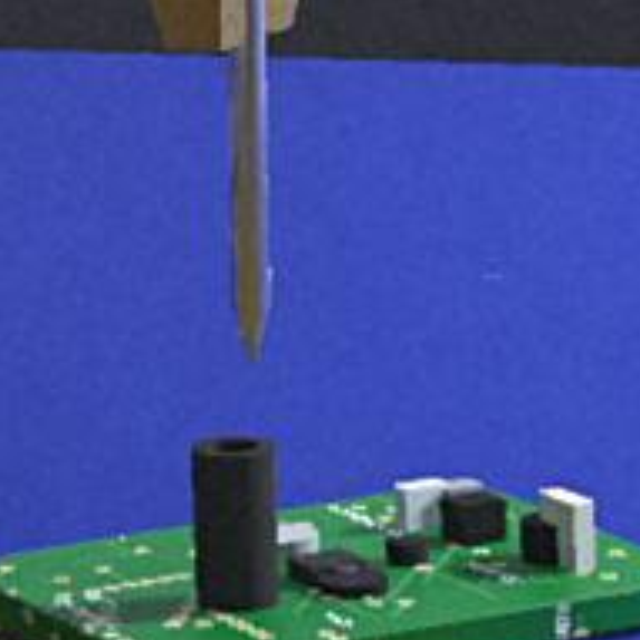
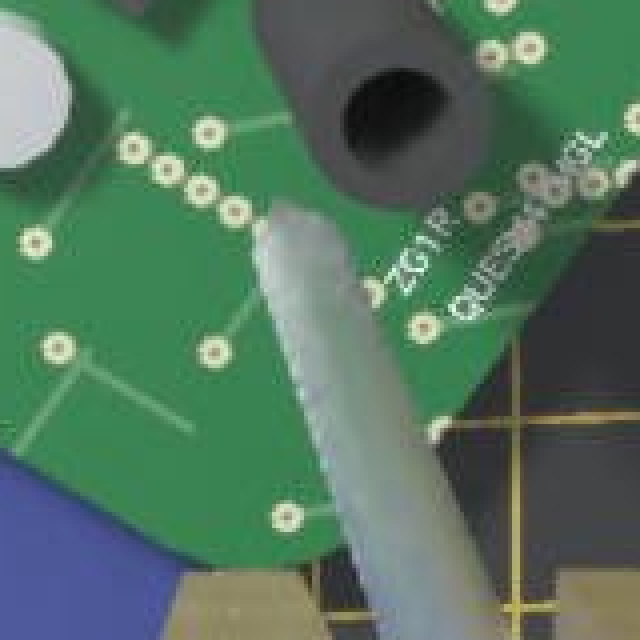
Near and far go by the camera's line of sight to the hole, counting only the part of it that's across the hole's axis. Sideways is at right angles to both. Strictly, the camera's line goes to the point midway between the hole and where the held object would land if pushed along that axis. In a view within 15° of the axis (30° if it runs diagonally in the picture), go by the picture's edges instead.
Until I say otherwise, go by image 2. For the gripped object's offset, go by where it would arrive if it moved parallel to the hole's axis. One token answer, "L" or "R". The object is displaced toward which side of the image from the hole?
L
